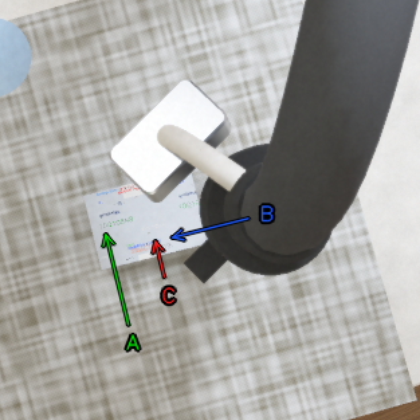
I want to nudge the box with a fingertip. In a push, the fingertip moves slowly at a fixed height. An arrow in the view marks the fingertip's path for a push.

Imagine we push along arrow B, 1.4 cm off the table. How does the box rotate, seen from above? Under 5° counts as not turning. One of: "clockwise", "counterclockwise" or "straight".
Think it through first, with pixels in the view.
The push goes from (248, 218) to (172, 237).
In the view, it goes mostly left.
The center of mass is at (147, 220).
The push's line passes below the center of mass.
Pushing left, below the center of mass, turns it clockwise.
Answer: clockwise
